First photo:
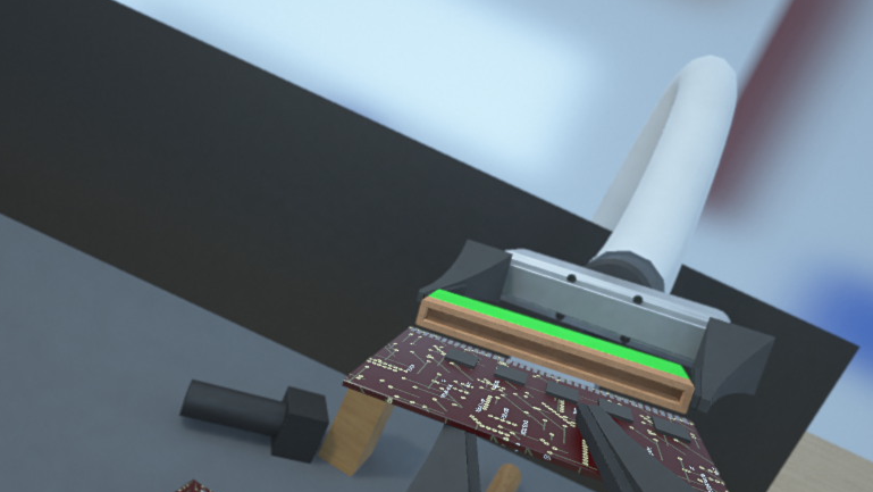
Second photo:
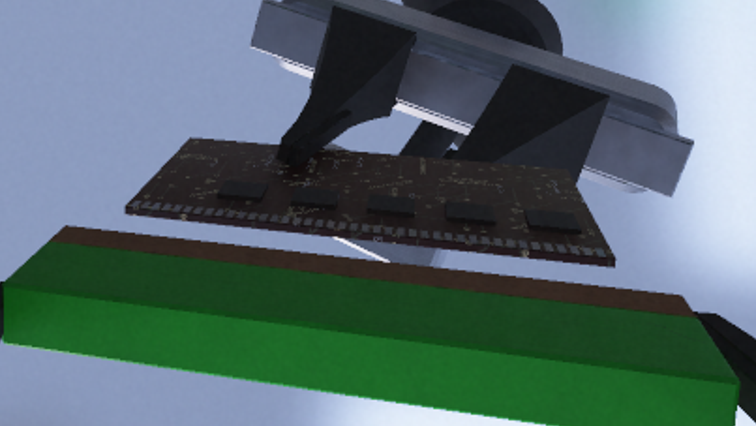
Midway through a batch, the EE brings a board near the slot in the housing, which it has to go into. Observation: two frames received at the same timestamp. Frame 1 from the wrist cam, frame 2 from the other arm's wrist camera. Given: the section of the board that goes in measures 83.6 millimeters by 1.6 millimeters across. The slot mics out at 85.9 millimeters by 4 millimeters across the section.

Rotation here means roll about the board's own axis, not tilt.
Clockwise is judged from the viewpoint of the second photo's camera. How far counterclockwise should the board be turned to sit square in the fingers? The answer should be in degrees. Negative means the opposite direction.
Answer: -14.0
